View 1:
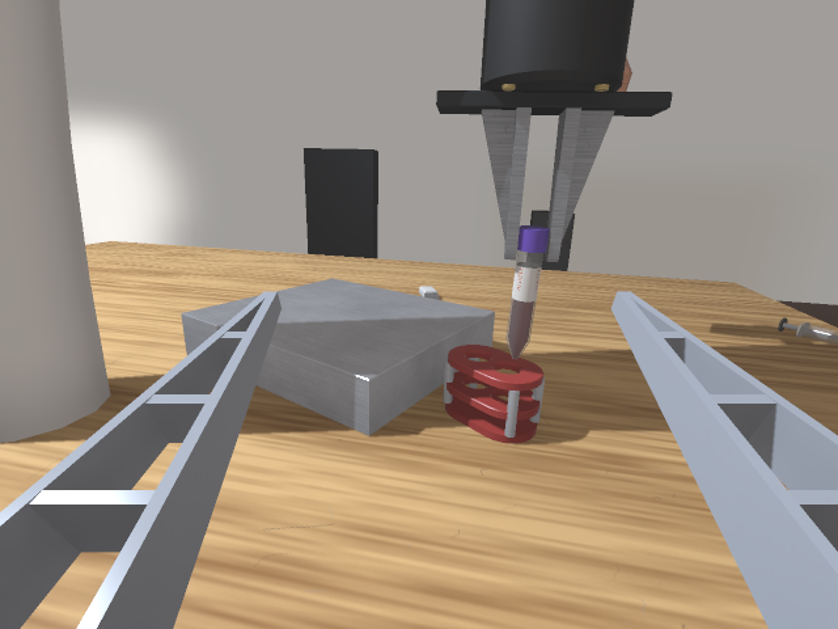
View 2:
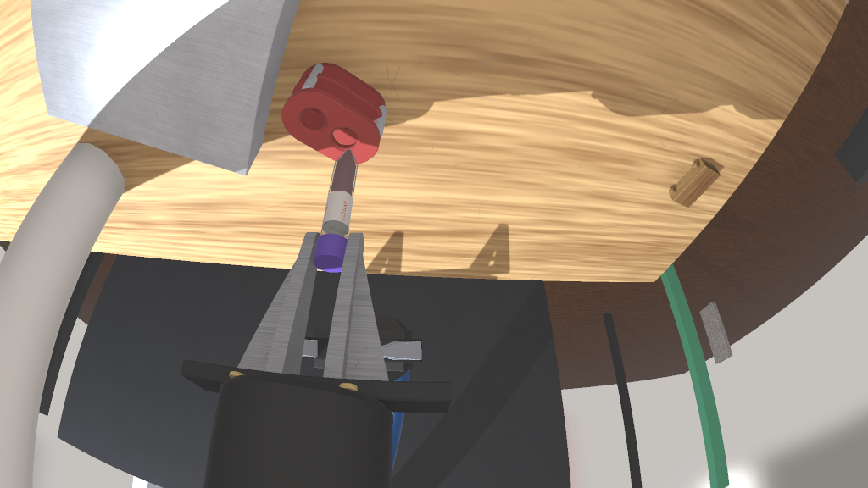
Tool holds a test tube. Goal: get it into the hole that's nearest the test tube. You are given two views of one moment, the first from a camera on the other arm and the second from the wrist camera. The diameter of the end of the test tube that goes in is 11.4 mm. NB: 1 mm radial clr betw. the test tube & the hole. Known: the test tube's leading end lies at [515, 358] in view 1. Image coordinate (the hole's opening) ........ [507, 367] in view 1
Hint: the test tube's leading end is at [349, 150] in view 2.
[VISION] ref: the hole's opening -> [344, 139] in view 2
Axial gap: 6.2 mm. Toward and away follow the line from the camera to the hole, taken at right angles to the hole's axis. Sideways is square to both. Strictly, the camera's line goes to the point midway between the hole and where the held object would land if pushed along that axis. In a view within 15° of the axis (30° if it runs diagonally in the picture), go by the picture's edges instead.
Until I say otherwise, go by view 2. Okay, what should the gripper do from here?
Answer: Tilt the test tube's back end 3° left and 3° toward the camera, pivoting on its leading end. Move the test tube 4 mm left and 1 mm toward the camera. Then guide it straight in.

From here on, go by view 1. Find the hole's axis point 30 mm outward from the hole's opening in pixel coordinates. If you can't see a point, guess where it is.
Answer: [512, 311]

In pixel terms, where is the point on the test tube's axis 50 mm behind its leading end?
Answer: [529, 260]

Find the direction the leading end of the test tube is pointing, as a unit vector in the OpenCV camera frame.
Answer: [-0.05, 0.93, 0.35]

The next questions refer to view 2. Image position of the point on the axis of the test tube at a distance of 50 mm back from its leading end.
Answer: [334, 232]

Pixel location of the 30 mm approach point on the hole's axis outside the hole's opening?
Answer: [333, 179]

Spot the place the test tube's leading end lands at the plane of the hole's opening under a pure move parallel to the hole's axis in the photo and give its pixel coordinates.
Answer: [351, 143]

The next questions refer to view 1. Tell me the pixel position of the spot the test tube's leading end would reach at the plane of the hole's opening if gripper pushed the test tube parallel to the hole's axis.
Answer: [513, 369]

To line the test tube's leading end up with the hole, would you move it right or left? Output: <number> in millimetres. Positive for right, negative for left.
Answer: -3

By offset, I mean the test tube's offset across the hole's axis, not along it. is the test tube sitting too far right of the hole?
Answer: yes
